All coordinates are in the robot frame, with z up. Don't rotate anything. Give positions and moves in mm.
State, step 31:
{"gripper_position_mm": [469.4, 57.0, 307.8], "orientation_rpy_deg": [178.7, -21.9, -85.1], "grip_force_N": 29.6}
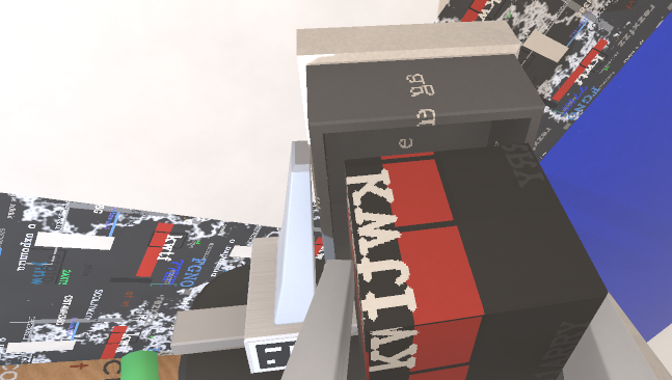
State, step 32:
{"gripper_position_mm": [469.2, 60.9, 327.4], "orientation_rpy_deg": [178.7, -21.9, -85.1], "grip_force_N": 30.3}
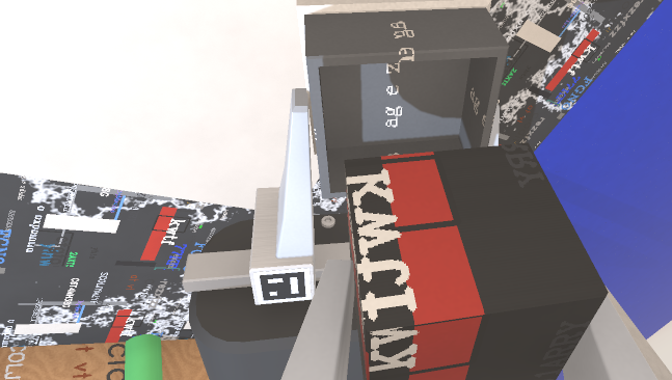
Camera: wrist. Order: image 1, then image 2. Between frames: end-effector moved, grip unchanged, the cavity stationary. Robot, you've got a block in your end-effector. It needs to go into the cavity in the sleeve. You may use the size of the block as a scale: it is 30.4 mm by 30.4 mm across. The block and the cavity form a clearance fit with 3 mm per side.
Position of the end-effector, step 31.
[469.4, 57.0, 307.8]
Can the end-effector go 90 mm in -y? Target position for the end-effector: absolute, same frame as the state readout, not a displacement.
[469.2, -29.1, 327.4]
